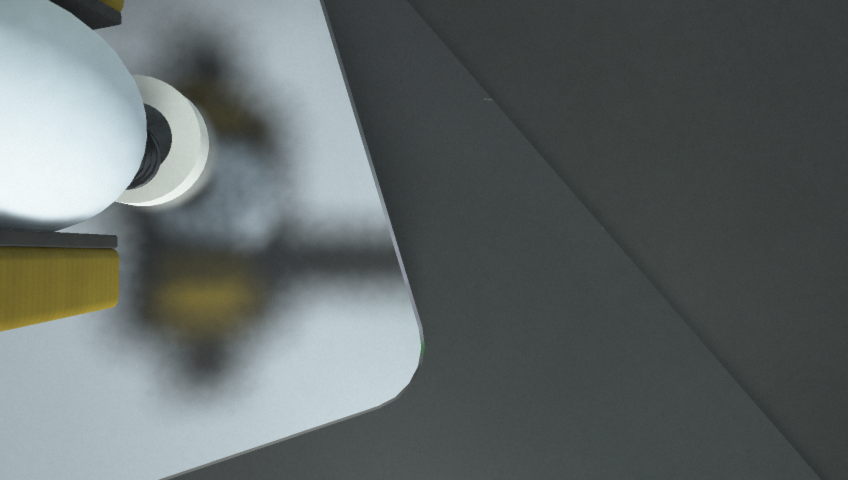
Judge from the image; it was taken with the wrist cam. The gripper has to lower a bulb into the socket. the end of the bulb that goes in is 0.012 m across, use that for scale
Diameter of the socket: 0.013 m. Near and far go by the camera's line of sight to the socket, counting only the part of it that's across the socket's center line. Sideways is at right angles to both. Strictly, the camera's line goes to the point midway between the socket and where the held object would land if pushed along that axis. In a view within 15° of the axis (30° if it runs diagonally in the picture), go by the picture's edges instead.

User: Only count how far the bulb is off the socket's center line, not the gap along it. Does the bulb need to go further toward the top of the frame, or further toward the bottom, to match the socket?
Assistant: Further toward the top
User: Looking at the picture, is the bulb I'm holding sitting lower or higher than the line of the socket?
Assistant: lower
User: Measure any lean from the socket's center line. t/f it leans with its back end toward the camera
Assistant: true
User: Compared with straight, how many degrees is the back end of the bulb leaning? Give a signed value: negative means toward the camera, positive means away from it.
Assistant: -6°
